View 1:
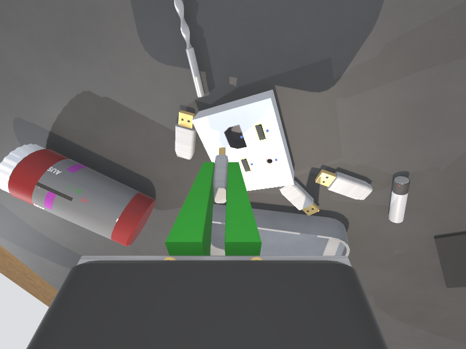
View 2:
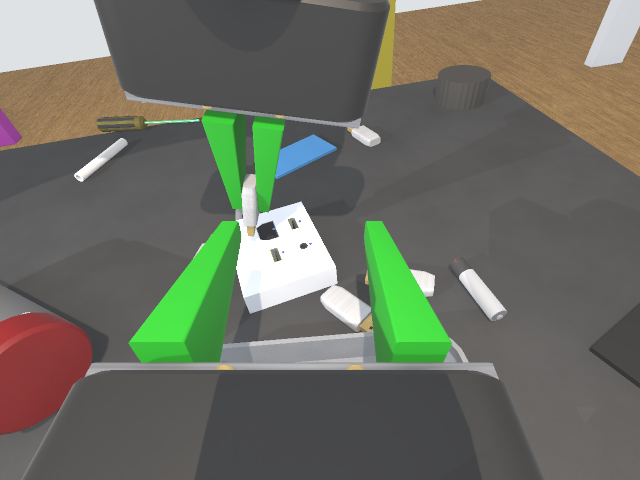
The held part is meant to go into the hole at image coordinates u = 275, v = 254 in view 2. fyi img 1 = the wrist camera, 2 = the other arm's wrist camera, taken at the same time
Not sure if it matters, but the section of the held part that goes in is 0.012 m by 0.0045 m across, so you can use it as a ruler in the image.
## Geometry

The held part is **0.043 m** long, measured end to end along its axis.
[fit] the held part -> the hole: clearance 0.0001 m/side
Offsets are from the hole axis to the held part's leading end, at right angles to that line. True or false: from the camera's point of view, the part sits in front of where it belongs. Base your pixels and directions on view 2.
False
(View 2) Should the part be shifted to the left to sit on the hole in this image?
No
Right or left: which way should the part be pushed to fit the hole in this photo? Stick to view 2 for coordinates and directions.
It should be pushed to the right.
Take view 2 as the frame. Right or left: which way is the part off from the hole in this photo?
It's off to the left.
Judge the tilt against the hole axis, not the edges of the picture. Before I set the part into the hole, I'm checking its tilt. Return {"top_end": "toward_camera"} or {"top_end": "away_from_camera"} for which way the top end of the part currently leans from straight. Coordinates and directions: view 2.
{"top_end": "toward_camera"}
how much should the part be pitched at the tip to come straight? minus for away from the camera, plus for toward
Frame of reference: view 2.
+7°
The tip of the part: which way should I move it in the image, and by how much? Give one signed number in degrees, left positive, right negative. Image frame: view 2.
-10°
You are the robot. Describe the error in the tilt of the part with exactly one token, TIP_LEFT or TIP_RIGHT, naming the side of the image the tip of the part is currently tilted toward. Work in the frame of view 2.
TIP_LEFT
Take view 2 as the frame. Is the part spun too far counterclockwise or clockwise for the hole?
Clockwise
